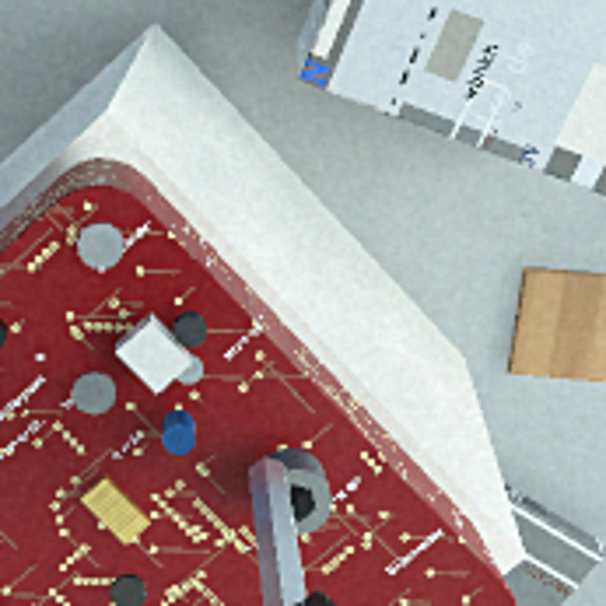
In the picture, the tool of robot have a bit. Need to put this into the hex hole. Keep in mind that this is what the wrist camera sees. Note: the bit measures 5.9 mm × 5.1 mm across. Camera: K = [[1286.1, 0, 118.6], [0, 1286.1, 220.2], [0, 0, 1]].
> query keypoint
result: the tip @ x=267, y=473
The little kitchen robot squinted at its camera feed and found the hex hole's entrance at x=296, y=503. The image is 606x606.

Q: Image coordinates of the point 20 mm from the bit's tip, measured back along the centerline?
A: x=277, y=541
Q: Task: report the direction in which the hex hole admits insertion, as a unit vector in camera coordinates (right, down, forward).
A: [0.02, -0.23, 0.97]
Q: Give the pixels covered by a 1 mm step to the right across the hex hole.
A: 6.7
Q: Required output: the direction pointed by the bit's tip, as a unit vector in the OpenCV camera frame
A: [0.05, -0.26, 0.96]
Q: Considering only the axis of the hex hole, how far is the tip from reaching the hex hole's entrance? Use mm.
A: 3.4 mm
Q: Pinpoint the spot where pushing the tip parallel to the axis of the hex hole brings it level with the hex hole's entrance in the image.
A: x=265, y=464
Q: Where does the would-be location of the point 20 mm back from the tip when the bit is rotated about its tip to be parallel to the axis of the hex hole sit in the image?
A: x=282, y=537
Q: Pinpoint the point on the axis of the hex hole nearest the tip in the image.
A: x=298, y=513
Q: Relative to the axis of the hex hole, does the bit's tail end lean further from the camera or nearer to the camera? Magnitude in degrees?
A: 1.4 degrees further
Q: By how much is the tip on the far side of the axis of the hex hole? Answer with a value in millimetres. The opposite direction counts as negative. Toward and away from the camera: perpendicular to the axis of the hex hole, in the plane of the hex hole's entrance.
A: -7.2
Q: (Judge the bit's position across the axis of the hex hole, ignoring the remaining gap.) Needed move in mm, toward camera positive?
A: -7.2 mm
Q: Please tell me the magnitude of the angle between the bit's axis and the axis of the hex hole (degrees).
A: 2.7
